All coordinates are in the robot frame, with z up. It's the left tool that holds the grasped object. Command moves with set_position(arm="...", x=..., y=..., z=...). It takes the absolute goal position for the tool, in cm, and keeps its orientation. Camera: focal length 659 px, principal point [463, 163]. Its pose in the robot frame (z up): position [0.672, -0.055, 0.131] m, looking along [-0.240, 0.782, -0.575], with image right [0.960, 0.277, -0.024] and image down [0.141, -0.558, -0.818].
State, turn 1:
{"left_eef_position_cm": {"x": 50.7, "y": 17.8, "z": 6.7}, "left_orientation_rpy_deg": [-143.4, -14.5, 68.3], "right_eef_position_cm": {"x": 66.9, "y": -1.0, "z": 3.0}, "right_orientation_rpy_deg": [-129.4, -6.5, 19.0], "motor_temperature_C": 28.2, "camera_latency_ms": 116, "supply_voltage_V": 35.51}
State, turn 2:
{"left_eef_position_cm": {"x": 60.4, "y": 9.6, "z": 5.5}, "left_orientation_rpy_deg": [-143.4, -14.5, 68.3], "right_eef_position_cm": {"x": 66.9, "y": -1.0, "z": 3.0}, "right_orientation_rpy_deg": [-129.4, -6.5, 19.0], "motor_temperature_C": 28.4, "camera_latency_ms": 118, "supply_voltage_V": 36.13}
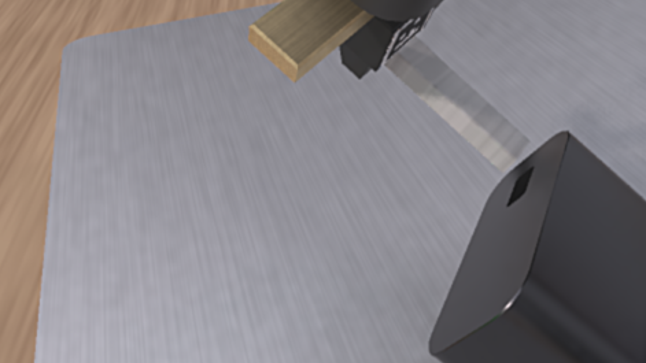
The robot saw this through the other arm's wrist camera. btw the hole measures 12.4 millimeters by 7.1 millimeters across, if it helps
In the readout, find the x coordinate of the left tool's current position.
60.4
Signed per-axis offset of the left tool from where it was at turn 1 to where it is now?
{"x": 9.7, "y": -8.2, "z": -1.2}
